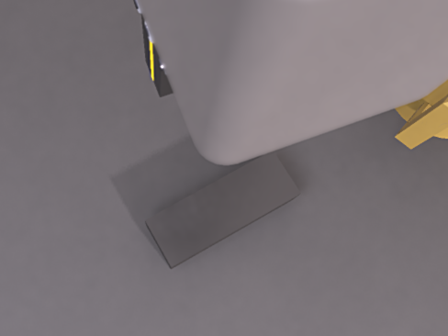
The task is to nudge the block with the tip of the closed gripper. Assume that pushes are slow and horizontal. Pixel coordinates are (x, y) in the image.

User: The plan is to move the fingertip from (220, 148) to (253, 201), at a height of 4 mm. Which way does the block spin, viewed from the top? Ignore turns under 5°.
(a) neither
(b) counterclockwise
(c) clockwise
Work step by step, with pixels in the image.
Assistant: In the image, it goes mostly down.
The center of mass is at (221, 209).
The push's line passes right of the center of mass.
Pushing down, right of the center of mass, turns it clockwise.
Answer: c
